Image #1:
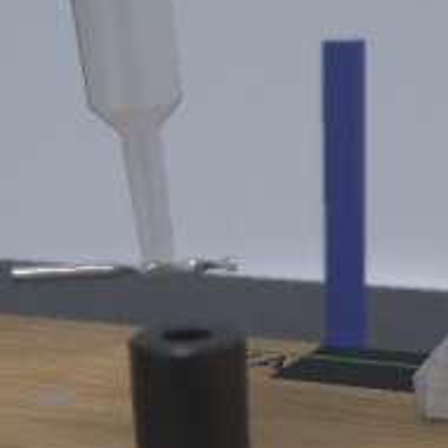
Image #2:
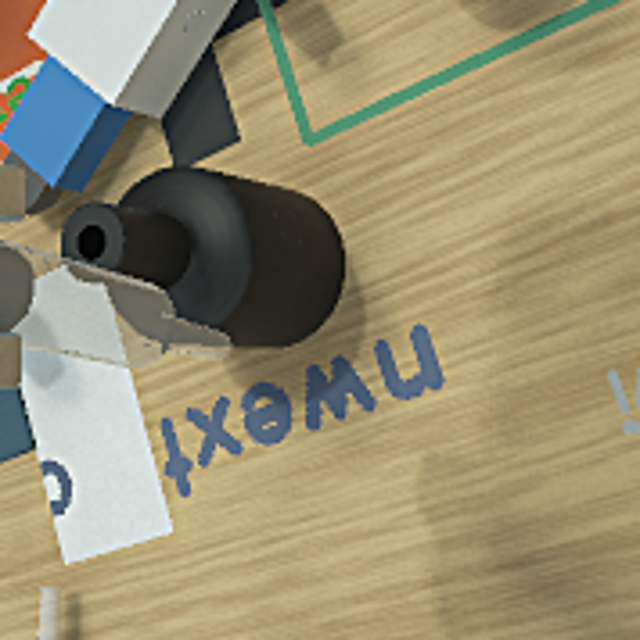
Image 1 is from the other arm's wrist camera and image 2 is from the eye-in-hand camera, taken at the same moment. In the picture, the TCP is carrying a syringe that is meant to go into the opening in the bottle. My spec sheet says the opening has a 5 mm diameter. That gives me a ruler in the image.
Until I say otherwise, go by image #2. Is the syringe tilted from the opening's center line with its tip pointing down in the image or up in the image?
down
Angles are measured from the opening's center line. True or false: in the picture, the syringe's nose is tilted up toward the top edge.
False
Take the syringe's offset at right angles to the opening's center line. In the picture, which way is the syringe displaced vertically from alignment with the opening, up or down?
Down
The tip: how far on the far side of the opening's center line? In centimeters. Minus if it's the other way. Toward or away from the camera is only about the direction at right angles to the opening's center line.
-2.27
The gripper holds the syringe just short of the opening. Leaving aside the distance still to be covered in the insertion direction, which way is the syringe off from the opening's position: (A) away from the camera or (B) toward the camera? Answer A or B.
B
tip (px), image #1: (160, 271)
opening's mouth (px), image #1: (187, 335)
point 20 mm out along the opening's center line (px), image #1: (174, 118)
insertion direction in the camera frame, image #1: [0.03, 0.94, 0.35]
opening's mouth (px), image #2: (91, 242)
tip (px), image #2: (218, 345)
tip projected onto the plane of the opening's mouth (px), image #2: (224, 346)
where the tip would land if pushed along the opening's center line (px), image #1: (161, 283)
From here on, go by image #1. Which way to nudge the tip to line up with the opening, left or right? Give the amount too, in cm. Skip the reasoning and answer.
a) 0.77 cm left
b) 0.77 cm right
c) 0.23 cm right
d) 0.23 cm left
c
